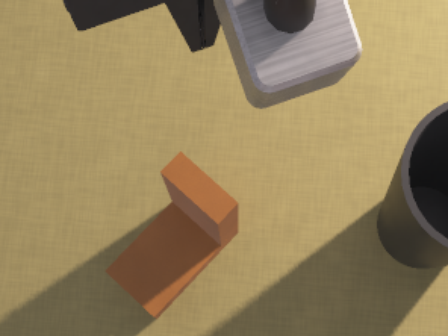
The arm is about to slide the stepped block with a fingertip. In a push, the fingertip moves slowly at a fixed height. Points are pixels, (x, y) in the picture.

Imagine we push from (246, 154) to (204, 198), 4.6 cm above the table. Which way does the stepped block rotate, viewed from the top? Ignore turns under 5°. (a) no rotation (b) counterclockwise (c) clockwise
a
